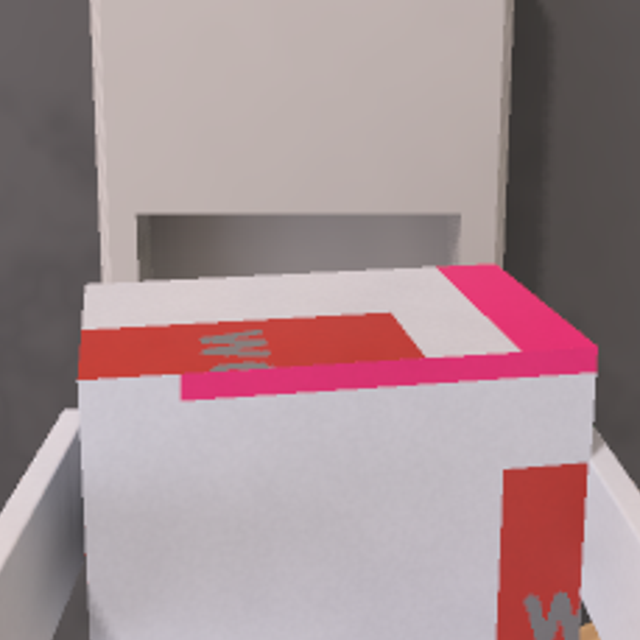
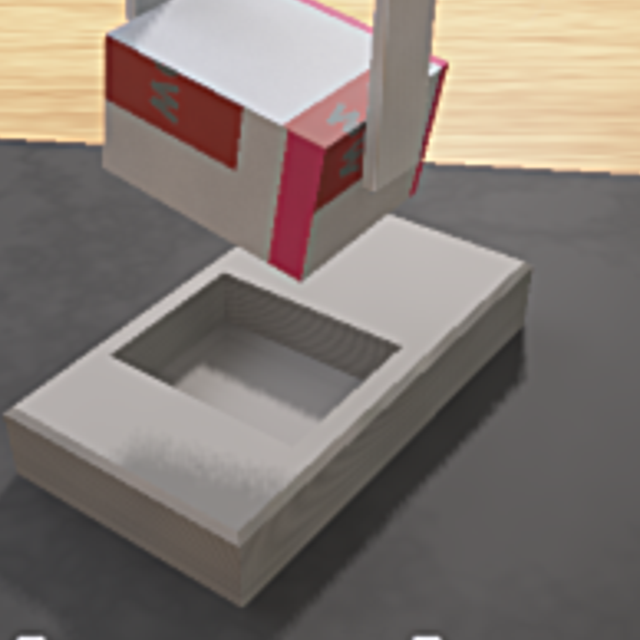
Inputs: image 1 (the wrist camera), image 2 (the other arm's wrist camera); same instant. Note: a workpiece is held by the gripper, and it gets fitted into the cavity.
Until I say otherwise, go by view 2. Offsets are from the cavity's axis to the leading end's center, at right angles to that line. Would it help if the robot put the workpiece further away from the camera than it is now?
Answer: No
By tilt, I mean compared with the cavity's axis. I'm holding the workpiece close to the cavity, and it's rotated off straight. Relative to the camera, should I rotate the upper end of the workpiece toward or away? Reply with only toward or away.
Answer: away
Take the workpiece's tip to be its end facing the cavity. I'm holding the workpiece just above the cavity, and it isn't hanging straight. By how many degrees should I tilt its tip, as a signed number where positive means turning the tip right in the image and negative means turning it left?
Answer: 8°
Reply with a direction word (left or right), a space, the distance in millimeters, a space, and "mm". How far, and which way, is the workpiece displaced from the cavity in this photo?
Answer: right 2.5 mm
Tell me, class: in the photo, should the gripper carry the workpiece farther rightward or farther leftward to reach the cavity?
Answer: It should carry it farther leftward.
